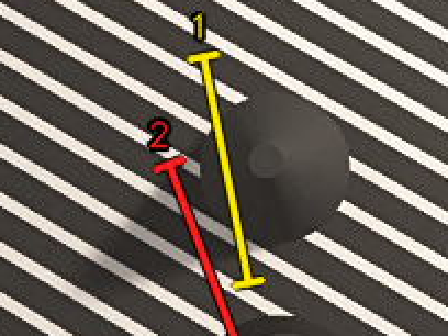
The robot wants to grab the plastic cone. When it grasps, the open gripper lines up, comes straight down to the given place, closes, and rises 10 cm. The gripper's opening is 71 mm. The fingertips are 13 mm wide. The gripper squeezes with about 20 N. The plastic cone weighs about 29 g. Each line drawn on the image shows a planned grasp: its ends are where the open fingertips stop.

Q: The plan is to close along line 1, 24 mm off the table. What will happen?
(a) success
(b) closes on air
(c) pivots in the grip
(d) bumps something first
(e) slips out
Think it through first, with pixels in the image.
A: Open fingertips: (203, 56) and (248, 282)
Way in: clear.
The fingers overlap it by 11 mm from their tips.
They meet a corner or a slope.
That's too steep for friction to hold.
Answer: e
